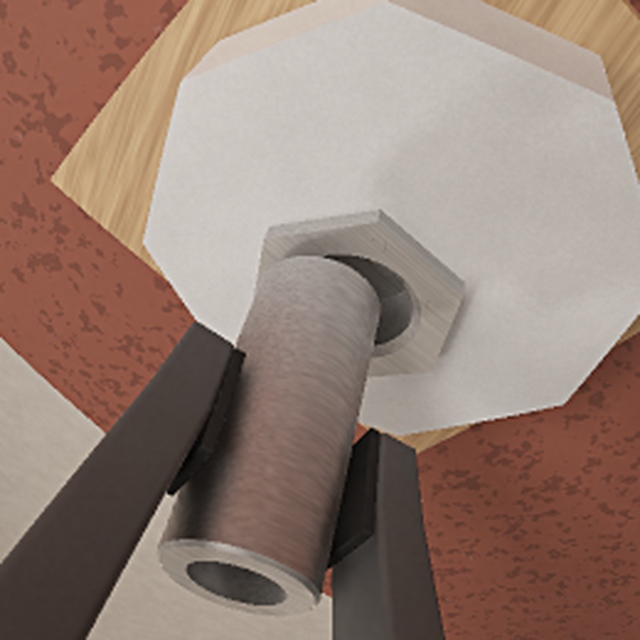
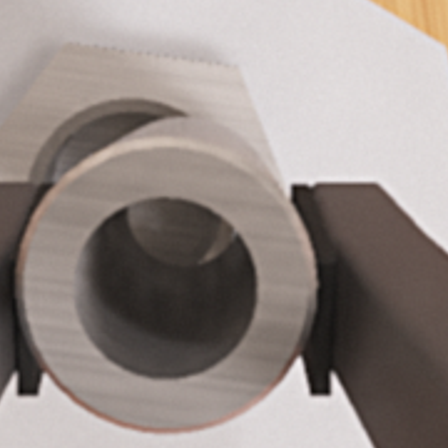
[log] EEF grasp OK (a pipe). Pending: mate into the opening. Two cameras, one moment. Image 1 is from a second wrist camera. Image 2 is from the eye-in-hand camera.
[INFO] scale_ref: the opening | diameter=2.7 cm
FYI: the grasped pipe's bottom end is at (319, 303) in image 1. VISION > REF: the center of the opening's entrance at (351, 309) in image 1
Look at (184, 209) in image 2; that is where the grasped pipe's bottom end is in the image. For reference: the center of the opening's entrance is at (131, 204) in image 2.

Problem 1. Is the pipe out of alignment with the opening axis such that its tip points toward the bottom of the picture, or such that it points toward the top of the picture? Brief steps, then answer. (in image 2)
Tip at (184, 209)
50 mm back along its center line: (171, 262)
If it were straight, that would be at (184, 275)
The difference has a component of 13.0 px toward the top of the picture
At about 9.83 px/mm, that's 13.0 / 9.83 = 1.3 mm
Its tail end leans asin(1.3 / 50) = 1° that way, so its tip points toward the bottom of the picture
Answer: down
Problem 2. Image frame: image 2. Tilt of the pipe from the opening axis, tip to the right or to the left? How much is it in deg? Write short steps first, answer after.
Tip at (184, 209)
50 mm back along its center line: (171, 262)
If it were straight, that would be at (184, 275)
The difference has a component of 12.7 px to the left
At about 9.98 px/mm, that's 12.7 / 9.98 = 1.3 mm
Its tail end leans asin(1.3 / 50) = 1° that way, so its tip points to the right
Answer: right, 1 degree
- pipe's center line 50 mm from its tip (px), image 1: (259, 503)
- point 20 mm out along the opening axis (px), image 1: (333, 375)
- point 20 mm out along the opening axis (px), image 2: (124, 224)
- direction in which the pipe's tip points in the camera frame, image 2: [0.03, -0.10, 0.99]
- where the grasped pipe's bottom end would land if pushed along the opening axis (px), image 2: (184, 206)
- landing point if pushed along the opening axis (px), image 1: (323, 291)
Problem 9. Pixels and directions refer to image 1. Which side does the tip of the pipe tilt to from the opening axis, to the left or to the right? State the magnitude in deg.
left, 1 degree
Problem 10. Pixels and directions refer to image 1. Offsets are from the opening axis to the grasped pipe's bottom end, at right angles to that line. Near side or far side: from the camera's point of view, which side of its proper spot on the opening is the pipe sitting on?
Near side
